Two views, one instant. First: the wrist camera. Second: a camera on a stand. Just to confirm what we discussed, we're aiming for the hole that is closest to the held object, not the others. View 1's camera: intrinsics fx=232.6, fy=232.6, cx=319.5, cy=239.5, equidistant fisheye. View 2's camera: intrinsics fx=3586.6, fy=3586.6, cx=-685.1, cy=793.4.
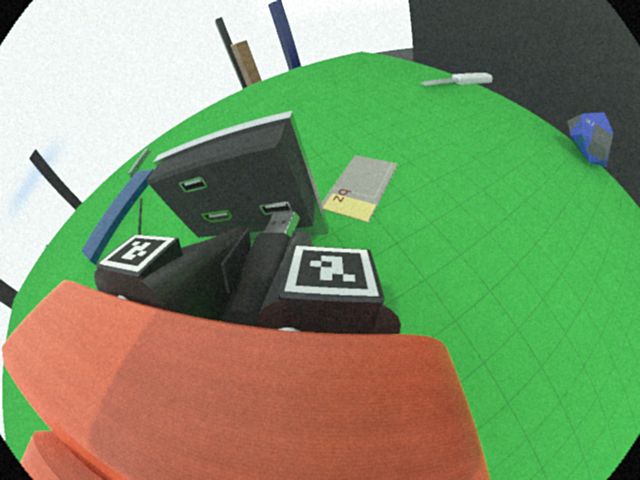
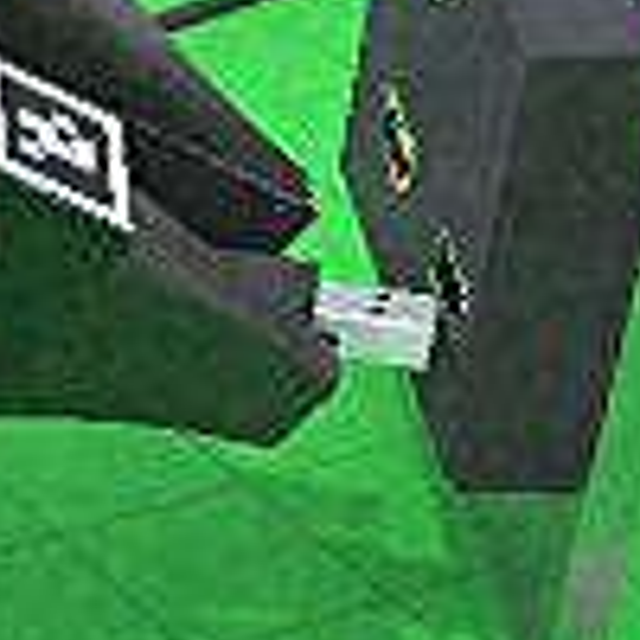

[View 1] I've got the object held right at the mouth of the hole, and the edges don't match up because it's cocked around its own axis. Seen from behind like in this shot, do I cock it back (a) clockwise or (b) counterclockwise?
a
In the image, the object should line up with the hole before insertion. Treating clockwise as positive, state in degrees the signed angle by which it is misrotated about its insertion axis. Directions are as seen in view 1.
-13°
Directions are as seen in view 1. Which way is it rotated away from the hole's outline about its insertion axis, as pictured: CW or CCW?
CCW
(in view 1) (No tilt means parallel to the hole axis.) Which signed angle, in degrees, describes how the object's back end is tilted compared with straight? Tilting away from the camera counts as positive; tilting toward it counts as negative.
+7°
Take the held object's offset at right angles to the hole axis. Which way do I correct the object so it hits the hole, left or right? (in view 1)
left
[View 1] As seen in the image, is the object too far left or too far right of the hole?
Too far right
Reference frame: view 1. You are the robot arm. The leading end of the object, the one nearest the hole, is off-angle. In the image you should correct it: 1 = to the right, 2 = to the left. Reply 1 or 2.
2
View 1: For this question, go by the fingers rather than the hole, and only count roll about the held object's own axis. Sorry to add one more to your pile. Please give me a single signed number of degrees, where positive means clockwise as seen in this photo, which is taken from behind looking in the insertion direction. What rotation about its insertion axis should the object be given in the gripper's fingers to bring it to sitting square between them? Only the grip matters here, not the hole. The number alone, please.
27
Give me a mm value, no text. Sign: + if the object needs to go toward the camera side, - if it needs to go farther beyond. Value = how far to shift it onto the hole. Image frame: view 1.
1.2
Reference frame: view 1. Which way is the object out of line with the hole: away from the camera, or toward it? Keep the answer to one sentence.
It is out of line away from the camera.
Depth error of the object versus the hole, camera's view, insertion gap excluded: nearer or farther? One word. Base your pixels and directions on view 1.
farther
